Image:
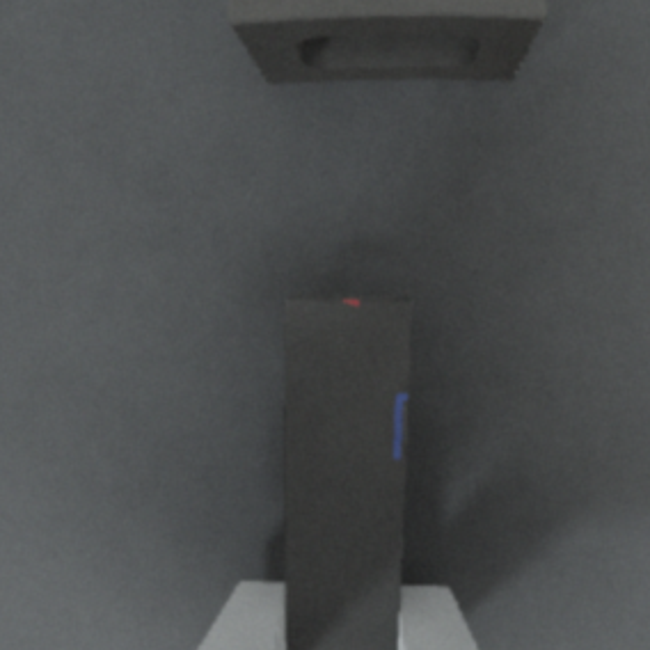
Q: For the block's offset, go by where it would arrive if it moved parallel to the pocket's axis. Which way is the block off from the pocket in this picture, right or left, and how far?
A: Left, 5.8 mm
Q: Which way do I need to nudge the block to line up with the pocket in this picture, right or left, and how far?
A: Right, 5.8 mm
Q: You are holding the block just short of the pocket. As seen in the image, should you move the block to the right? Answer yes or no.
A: Yes
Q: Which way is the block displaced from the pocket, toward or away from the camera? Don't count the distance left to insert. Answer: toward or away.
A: away
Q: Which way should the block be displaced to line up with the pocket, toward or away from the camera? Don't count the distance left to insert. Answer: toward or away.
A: toward
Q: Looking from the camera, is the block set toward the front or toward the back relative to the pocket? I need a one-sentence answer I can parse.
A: It is set toward the back.
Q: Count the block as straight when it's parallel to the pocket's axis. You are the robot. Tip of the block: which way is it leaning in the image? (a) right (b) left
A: a
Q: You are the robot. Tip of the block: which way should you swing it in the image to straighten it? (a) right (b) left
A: b
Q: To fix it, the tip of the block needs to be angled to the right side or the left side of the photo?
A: It needs to be angled to the left side.
